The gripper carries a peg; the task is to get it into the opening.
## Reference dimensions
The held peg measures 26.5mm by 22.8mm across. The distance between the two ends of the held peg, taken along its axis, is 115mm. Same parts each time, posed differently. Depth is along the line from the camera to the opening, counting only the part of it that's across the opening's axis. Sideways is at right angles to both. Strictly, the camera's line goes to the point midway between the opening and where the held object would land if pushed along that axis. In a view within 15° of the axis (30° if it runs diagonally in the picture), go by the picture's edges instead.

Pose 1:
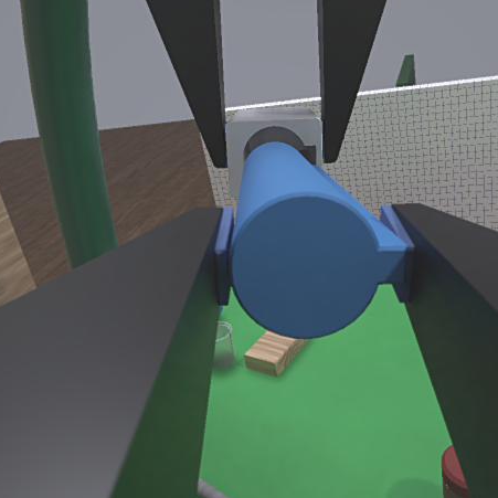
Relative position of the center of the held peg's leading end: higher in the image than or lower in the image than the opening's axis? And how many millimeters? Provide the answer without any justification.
1 mm lower
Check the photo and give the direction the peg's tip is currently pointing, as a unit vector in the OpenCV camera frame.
[-0.01, -0.20, 0.98]
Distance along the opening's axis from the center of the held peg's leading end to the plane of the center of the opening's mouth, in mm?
Unclear when looking along the axis: roughly 22 to 45 mm. A side view would settle it.

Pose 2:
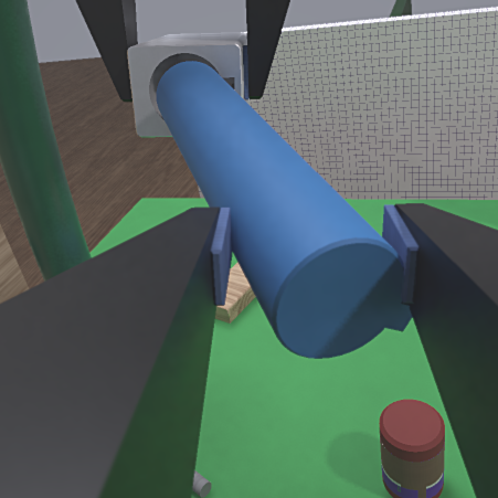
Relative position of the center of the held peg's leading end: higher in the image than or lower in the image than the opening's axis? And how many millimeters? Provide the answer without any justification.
0 mm
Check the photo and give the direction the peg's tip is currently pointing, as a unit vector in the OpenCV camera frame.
[-0.31, -0.47, 0.83]
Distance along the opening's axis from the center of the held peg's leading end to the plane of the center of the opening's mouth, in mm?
Unclear when looking along the axis: roughly 4 to 24 mm. A side view would settle it.

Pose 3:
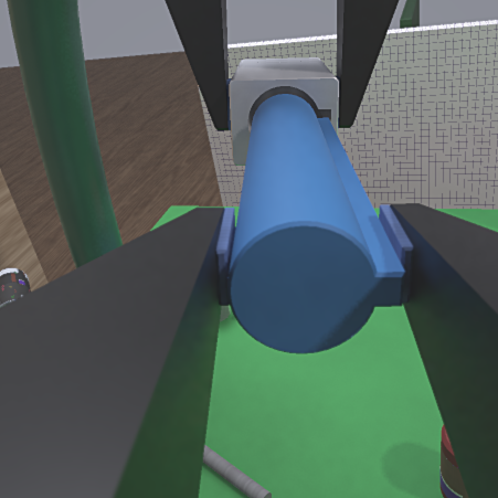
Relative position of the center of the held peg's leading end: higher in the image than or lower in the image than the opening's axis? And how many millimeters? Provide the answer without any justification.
0 mm
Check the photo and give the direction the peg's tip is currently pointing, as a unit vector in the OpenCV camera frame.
[0.02, -0.37, 0.93]
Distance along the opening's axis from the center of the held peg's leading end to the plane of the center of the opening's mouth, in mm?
Unclear when looking along the axis: roughly 1 to 22 mm. A side view would settle it.

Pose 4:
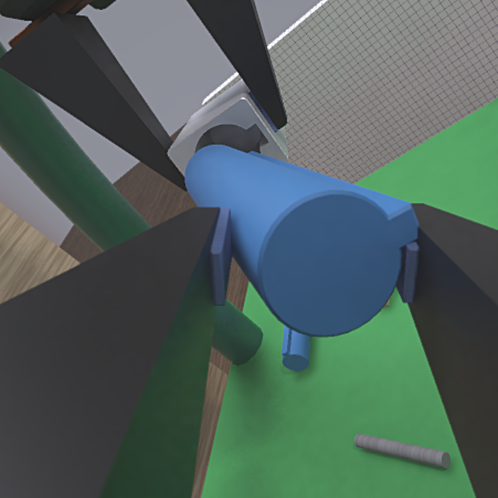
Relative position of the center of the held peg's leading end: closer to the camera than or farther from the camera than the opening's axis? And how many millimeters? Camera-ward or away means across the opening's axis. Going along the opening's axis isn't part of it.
1 mm farther
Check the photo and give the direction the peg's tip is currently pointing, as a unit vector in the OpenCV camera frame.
[-0.22, -0.19, 0.96]
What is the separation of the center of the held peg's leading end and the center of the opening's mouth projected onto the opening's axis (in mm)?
24

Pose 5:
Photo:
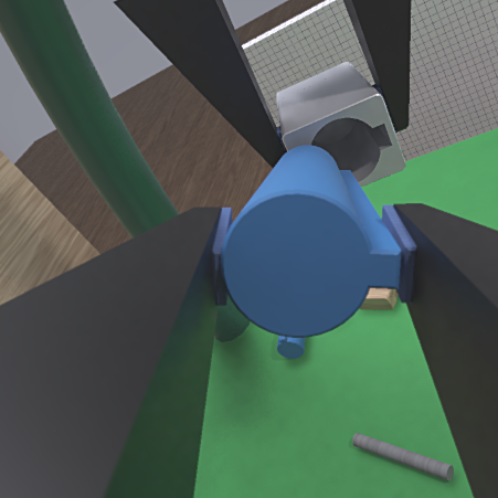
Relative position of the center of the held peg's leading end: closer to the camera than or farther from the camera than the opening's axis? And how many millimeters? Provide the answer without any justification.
0 mm
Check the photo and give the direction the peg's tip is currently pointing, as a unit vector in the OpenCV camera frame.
[0.10, -0.19, 0.98]
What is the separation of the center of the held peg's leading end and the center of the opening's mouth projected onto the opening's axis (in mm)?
10

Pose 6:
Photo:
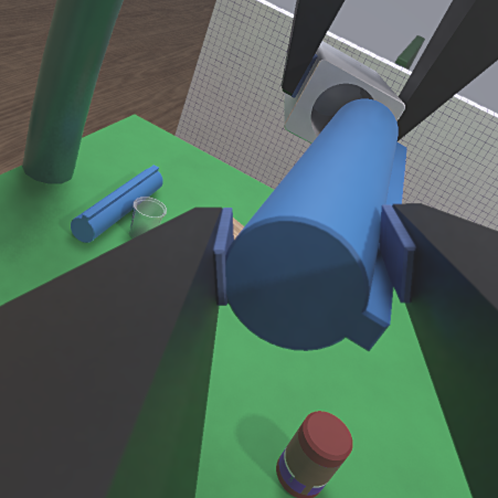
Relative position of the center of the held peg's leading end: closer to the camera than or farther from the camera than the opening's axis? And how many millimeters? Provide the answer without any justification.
0 mm
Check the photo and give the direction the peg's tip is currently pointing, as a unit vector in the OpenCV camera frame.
[0.27, -0.35, 0.90]
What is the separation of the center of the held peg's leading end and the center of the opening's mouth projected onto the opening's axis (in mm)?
30
